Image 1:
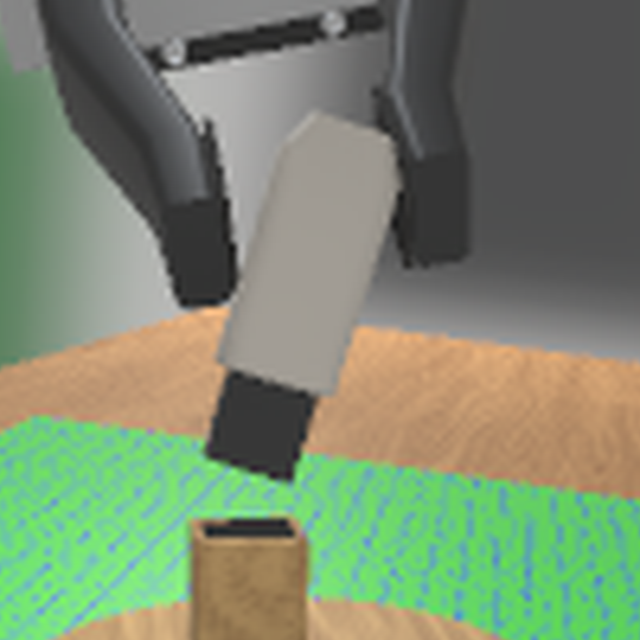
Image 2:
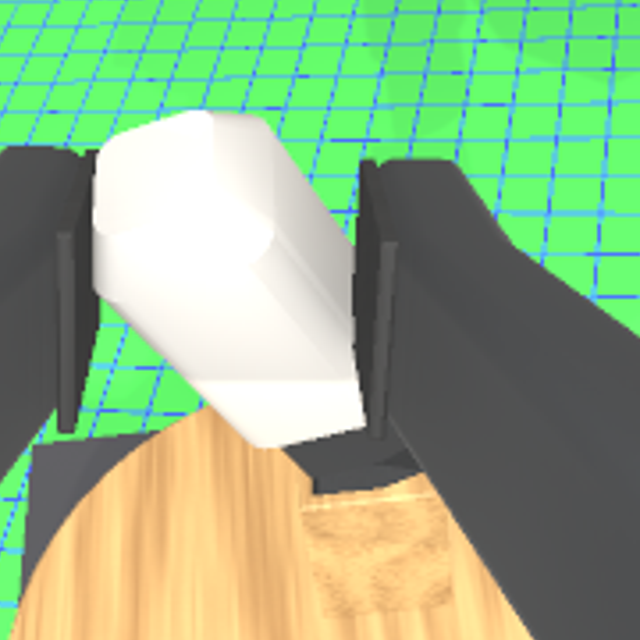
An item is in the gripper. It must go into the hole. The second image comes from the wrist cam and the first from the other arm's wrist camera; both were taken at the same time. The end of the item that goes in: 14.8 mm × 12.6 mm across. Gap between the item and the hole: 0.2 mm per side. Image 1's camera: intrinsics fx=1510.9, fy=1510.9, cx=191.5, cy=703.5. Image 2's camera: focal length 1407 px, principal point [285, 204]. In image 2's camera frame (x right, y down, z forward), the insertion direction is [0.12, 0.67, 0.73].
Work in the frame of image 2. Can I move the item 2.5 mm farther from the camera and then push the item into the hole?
Not yet. Swing the item's back end 17° right and 5° farther from the camera, pivoting on its tip. Roll it 2° counterclockwise, as seen from its back end. Then make that move, and push it straight in.
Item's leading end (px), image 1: [245, 468]
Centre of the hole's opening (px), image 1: [247, 528]
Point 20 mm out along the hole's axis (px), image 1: [248, 408]
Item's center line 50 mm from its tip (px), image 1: [338, 163]
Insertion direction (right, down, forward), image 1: [0.01, 0.93, 0.36]
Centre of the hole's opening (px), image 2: [366, 446]
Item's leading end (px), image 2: [363, 421]
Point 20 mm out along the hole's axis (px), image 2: [353, 355]
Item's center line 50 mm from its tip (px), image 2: [179, 202]
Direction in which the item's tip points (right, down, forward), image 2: [0.40, 0.54, 0.74]
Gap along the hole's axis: 9.6 mm
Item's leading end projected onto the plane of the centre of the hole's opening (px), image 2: [369, 463]
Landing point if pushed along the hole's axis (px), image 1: [245, 524]
